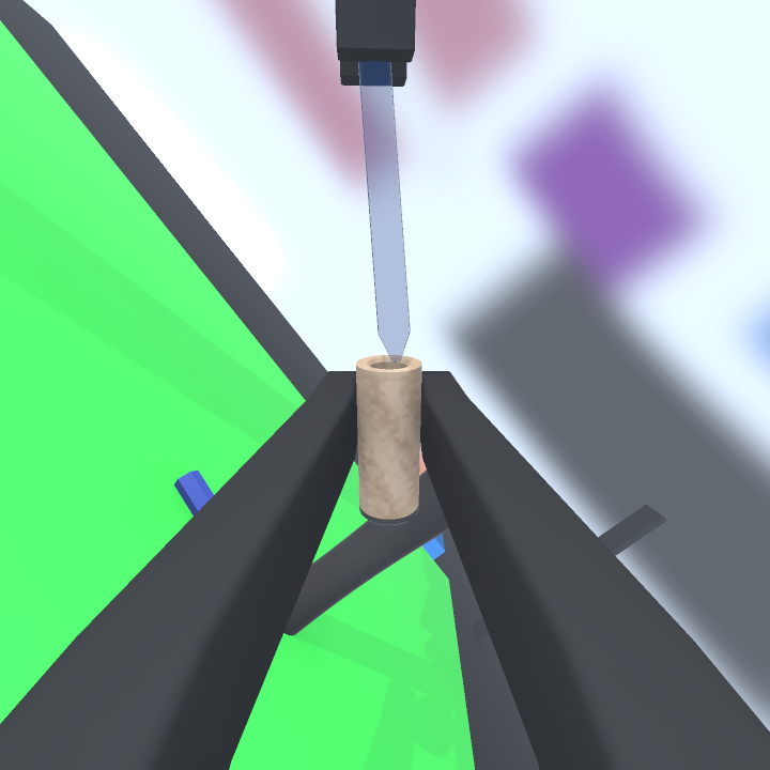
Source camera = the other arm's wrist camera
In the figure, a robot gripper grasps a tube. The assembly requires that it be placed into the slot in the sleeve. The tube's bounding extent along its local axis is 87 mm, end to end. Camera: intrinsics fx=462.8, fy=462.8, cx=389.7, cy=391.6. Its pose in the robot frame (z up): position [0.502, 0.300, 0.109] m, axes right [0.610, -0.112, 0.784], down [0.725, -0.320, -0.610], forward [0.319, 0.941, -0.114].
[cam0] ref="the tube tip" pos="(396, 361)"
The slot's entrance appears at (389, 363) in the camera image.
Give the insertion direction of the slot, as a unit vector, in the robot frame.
[0.79, 0.00, -0.62]
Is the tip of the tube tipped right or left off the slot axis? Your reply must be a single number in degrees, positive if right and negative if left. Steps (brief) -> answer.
Tip at (396, 361)
50 mm back along its center line: (381, 161)
If it were straight, that would be at (397, 137)
The difference has a component of 16.3 px left
At about 4.3 px/mm, that's 16.3 / 4.3 = 3.8 mm
Its back end leans asin(3.8 / 50) = 4° that way, so its tip points right
So: +4
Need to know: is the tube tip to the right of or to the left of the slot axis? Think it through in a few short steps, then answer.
Tip at (396, 361), slot at (389, 363)
Gap along the axis ≈ 0.5 mm
Pushed straight in, it lands at (396, 363)
Its miss has a component of 7.3 px right
Scale that way ≈ 3.98 px/mm
Offset = 7.3 / 3.98 = 1.8 mm
So: right
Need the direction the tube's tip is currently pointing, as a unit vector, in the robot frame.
[0.77, -0.32, -0.55]
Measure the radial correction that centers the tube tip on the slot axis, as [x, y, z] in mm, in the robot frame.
[-1.1, 0.5, -1.4]
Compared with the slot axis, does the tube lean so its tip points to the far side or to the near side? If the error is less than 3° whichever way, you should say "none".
near side
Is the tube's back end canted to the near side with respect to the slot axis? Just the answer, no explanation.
no
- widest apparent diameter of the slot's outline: 38 px
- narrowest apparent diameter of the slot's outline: 10 px
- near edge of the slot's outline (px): (388, 368)
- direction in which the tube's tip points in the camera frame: [0.07, 1.00, 0.01]
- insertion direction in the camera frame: [0.00, 0.95, 0.32]
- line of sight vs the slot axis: 75°
